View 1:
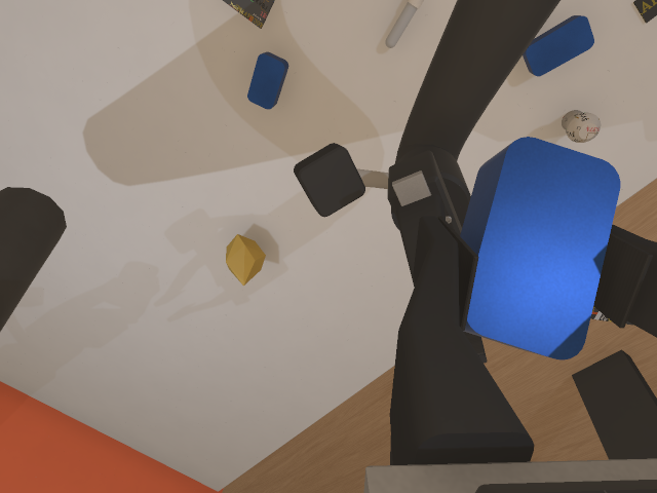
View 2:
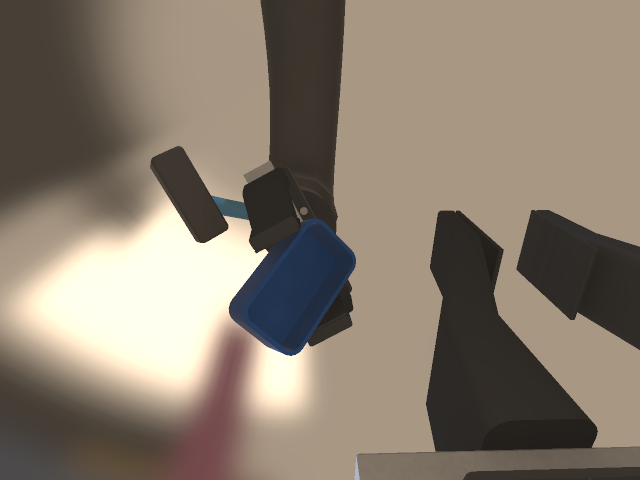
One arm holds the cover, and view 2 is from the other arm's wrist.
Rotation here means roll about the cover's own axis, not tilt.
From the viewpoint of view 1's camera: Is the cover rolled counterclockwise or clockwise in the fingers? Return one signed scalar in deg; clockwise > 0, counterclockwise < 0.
18
